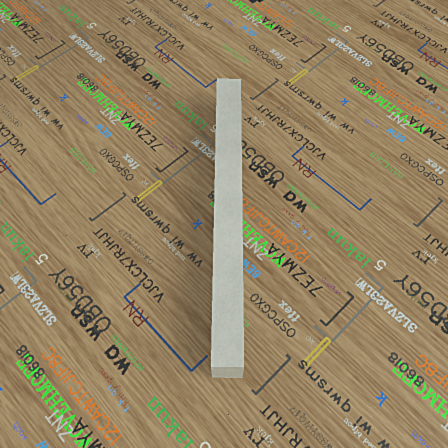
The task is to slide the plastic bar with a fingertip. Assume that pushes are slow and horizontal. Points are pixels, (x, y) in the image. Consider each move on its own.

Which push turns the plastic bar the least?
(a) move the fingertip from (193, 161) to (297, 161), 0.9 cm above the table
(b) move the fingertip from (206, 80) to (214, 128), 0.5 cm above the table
(b)

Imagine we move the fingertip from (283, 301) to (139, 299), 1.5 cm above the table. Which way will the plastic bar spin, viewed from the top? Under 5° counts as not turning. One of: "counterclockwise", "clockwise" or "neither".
clockwise

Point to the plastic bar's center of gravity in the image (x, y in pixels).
(228, 211)

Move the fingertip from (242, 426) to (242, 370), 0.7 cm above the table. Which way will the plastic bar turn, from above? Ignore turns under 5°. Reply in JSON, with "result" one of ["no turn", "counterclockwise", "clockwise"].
{"result": "no turn"}

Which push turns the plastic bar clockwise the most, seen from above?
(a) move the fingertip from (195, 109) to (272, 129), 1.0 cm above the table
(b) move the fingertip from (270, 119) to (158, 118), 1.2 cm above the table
(a)
